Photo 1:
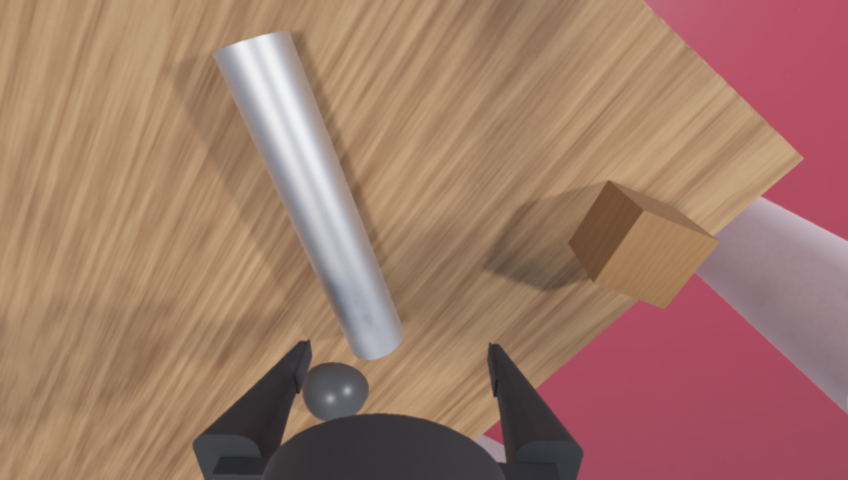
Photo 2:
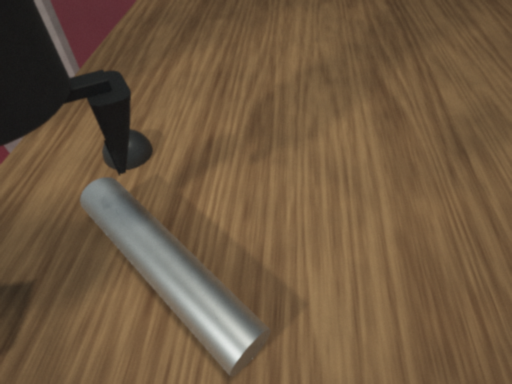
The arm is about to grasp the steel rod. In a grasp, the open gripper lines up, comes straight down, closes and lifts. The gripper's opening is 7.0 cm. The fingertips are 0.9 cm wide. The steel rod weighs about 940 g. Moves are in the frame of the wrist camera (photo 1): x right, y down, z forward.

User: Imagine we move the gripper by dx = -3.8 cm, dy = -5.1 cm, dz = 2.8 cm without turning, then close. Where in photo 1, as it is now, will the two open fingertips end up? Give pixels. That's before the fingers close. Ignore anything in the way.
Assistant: (245, 221) and (395, 224)

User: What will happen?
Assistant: It slips out of the fingers as they lift.
